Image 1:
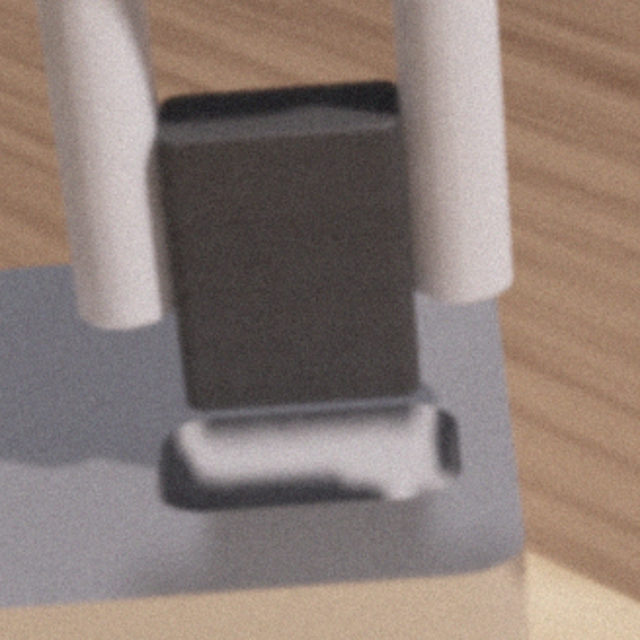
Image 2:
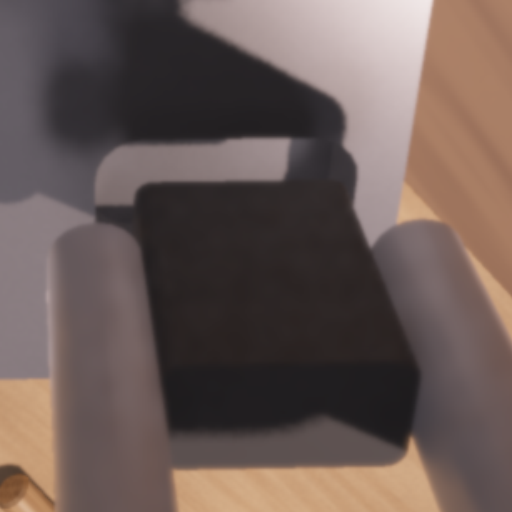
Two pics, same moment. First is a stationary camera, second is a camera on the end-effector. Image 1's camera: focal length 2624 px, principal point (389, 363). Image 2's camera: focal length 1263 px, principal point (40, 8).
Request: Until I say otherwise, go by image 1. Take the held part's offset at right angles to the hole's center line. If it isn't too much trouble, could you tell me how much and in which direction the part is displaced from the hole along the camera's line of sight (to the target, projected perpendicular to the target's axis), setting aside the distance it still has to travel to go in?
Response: 3.2 mm away from the camera
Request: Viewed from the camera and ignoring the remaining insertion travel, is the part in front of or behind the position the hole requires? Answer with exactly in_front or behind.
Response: behind
